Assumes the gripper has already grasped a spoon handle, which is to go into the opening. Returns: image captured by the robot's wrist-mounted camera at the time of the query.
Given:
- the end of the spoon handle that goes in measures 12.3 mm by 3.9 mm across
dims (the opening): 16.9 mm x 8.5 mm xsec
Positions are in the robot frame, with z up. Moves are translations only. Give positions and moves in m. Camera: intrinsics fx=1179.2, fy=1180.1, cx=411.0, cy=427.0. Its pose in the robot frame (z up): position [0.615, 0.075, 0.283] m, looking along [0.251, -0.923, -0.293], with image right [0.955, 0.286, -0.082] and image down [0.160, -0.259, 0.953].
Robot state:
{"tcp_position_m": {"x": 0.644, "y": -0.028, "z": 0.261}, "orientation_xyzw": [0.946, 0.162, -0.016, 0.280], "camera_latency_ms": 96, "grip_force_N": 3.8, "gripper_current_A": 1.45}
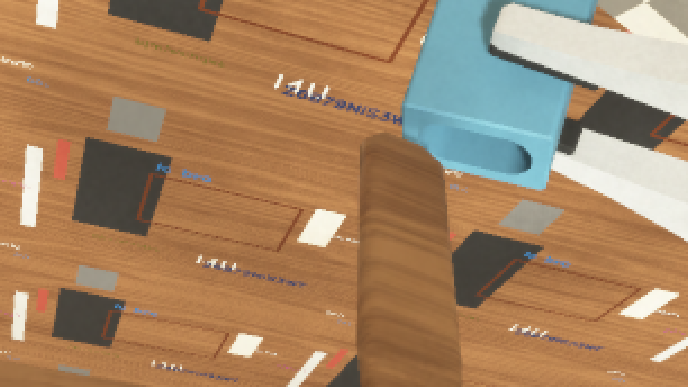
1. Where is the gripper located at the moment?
{"x": 0.644, "y": -0.028, "z": 0.261}
